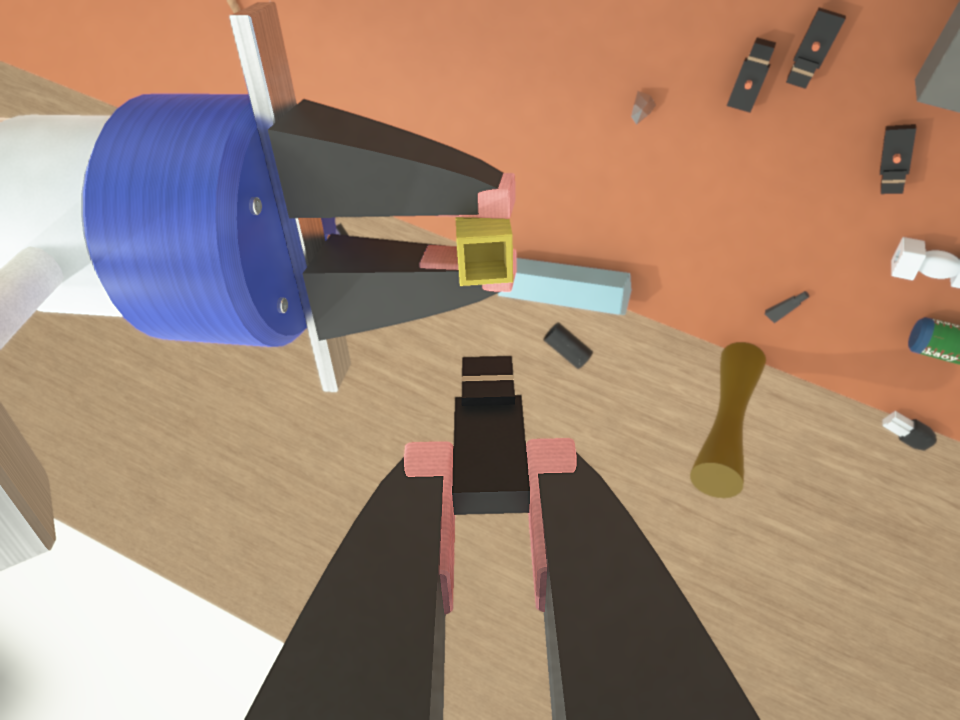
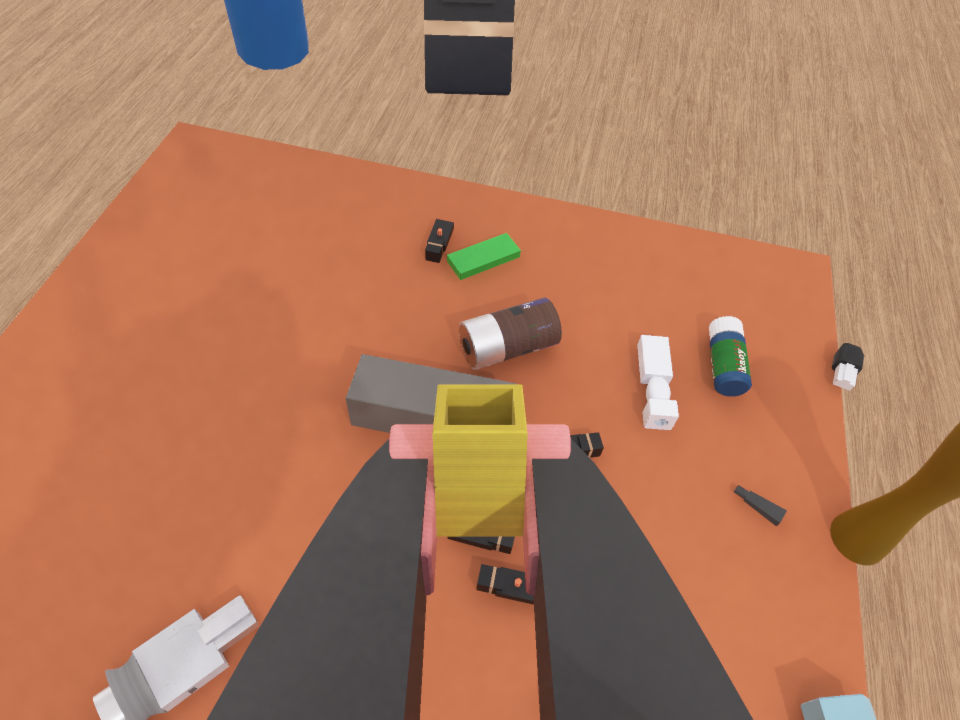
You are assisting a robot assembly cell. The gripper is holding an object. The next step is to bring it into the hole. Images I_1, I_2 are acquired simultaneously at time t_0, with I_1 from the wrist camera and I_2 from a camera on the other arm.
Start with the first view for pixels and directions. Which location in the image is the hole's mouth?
(485, 261)

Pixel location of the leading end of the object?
(487, 374)

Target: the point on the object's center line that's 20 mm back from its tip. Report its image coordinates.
(489, 438)

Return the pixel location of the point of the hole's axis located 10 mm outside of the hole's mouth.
(487, 279)

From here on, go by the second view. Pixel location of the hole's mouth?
(479, 405)

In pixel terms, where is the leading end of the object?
(469, 87)

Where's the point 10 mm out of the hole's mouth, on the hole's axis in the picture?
(479, 356)

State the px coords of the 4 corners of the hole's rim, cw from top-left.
(447, 388), (512, 388), (515, 425), (444, 425)

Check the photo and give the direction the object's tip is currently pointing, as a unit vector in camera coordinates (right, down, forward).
[-0.02, 0.86, 0.51]

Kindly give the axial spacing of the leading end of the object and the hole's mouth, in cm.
5.32

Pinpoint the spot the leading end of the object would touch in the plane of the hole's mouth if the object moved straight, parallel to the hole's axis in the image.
(471, 413)

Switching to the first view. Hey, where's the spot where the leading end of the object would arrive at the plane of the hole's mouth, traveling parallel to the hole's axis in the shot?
(476, 257)

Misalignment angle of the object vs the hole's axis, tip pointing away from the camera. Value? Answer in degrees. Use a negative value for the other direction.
-1

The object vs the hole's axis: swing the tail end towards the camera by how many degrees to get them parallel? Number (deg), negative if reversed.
1

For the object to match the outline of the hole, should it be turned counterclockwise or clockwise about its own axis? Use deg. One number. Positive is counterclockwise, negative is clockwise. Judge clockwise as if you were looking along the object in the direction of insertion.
1

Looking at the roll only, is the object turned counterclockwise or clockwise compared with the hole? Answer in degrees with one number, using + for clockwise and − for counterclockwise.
1

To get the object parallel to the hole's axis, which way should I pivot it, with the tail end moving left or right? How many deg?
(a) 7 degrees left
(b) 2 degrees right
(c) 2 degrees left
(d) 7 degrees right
b

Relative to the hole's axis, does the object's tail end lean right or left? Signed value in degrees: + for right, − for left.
-2

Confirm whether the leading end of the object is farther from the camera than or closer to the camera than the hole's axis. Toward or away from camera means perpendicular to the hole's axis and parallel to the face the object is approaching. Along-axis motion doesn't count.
closer

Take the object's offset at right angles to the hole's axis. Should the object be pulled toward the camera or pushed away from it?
pushed

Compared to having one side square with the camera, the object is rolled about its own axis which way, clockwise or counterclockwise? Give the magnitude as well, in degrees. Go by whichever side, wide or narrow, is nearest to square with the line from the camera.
0 degrees

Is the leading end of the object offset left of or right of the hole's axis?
left

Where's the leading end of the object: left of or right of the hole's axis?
left

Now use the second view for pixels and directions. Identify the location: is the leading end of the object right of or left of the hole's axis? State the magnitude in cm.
0.15 cm left

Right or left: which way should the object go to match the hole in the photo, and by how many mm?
Right, 1.5 mm

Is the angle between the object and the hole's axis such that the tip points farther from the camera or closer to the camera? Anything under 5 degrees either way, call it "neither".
neither
